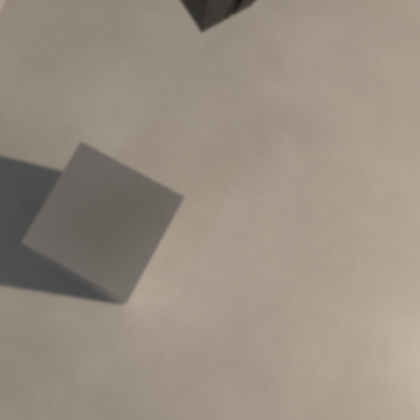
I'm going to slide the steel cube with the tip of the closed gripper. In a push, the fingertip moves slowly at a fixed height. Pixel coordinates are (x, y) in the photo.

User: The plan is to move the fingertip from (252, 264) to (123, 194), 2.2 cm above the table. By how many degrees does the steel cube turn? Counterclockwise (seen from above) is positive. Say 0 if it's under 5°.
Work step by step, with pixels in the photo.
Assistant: In the photo, it goes mostly left.
The center of mass is at (103, 230).
The push's line passes above the center of mass.
Pushing left, above the center of mass, turns it counterclockwise.
Answer: 49
